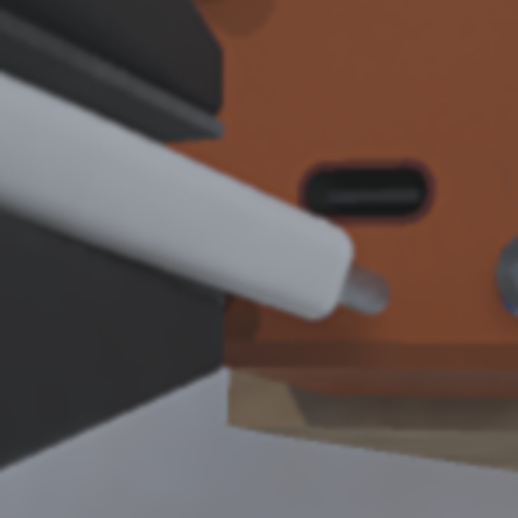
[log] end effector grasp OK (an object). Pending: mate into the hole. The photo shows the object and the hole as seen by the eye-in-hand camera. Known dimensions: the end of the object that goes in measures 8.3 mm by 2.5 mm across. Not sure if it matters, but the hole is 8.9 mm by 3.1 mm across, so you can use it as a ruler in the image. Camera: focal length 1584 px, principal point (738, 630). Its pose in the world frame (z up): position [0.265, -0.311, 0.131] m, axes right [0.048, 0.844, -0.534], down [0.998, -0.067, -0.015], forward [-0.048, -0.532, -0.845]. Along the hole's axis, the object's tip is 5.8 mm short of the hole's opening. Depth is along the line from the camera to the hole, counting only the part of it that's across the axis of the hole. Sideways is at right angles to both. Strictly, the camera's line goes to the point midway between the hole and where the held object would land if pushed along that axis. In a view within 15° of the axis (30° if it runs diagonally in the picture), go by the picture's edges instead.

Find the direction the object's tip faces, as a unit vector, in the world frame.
[-0.04, -0.27, -0.96]
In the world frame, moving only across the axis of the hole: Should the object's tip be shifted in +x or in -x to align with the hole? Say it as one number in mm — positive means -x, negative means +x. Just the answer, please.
+7
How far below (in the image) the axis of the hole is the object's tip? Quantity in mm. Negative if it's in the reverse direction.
+6
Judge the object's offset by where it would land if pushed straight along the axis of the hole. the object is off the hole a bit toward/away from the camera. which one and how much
toward, 4 mm
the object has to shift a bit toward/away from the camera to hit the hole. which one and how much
away, 4 mm
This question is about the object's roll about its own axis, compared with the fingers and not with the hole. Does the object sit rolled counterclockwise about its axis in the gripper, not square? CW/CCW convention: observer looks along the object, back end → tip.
No
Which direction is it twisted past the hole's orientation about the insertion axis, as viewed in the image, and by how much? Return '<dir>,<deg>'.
clockwise,18
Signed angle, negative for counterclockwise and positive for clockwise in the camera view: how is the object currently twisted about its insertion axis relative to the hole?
18°
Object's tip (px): (333, 279)
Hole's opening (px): (365, 192)
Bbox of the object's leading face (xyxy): [275, 244, 392, 314]
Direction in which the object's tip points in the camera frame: [0.28, 0.00, 0.96]
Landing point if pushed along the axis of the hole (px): (382, 298)
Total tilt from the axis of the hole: 1°
